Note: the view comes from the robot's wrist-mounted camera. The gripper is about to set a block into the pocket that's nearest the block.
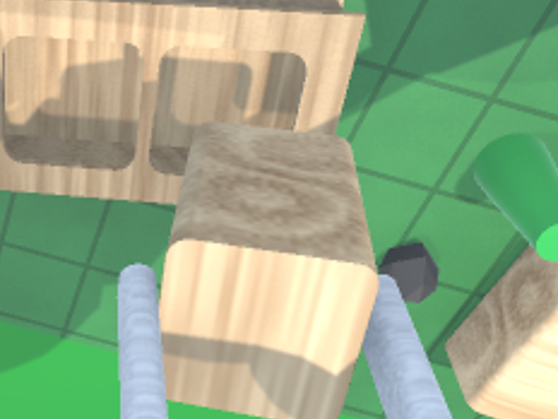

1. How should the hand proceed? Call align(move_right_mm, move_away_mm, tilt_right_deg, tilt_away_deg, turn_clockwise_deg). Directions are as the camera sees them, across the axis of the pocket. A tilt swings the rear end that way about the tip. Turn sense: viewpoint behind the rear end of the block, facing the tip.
align(-6.1, -2.8, 5, 7, 0)
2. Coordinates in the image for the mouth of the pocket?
x=224, y=117
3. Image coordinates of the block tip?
x=260, y=198
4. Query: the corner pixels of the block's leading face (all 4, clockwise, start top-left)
x=195, y=119, x=355, y=137, x=320, y=273, x=176, y=252
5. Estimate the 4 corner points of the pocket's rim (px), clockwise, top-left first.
x=161, y=44, x=311, y=53, x=282, y=183, x=147, y=173
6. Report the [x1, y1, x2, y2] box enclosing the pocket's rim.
[147, 44, 311, 183]
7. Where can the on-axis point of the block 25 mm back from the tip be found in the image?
x=258, y=249
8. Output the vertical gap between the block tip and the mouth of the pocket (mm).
40.3
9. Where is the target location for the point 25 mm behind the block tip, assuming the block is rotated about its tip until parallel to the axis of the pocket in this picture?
x=269, y=260
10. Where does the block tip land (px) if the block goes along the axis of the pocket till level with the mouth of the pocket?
x=248, y=122
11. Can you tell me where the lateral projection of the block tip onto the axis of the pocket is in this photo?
x=232, y=192
